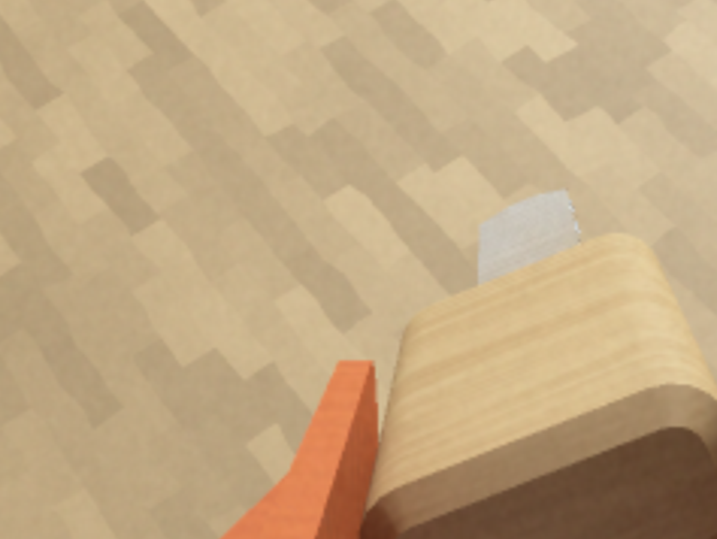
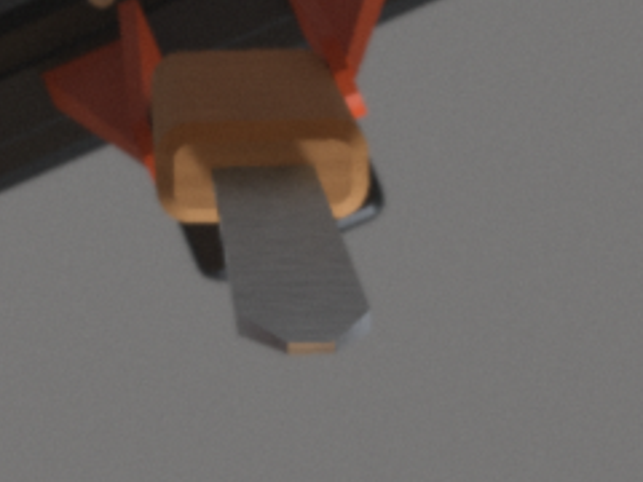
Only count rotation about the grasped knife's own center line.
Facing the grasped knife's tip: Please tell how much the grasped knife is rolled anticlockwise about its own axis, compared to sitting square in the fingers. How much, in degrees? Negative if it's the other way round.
-22
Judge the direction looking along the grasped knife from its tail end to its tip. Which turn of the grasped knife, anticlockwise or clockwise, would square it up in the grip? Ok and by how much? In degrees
22° clockwise
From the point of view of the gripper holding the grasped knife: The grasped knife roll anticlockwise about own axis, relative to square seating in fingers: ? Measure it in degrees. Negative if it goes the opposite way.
22
